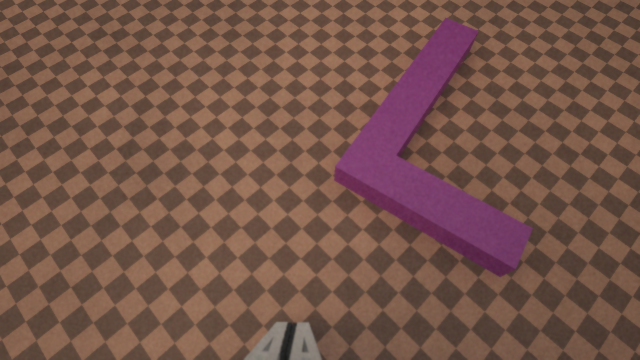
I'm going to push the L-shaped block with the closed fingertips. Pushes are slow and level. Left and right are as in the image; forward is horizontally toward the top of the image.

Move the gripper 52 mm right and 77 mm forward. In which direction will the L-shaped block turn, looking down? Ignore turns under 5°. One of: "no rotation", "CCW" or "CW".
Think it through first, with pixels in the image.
The push goes from (292, 335) to (420, 138).
In the image, it goes mostly up.
The center of mass is at (422, 136).
The push's line passes through the center of mass.
Pushing up, through the center of mass, slides it with almost no turn.
Answer: no rotation
